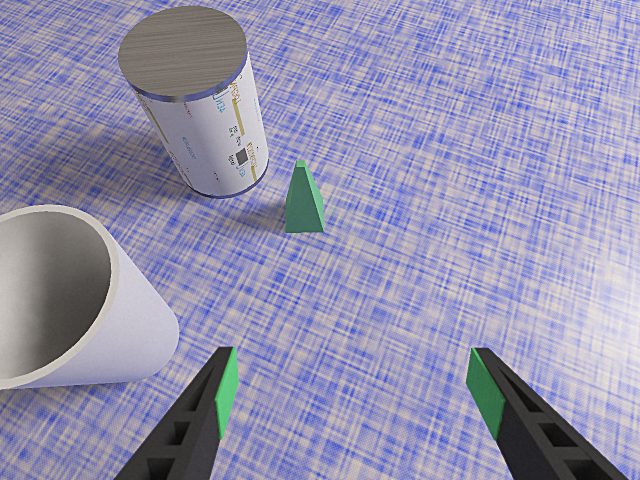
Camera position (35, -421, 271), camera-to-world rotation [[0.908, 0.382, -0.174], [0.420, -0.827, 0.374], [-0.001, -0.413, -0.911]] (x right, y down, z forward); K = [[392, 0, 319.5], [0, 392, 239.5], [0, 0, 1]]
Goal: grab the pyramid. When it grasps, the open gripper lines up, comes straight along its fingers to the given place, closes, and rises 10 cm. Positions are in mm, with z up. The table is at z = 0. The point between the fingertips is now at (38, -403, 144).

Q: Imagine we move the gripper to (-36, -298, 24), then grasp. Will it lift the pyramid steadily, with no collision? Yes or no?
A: Yes

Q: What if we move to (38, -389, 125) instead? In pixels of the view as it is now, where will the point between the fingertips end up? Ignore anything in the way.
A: (364, 335)

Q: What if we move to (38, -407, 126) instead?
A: (344, 381)

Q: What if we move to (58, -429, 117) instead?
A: (373, 473)

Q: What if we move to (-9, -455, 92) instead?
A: (187, 451)

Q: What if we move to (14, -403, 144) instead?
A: (284, 332)

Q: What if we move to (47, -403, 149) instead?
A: (384, 377)

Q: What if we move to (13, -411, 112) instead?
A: (281, 367)

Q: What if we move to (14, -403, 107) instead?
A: (293, 351)
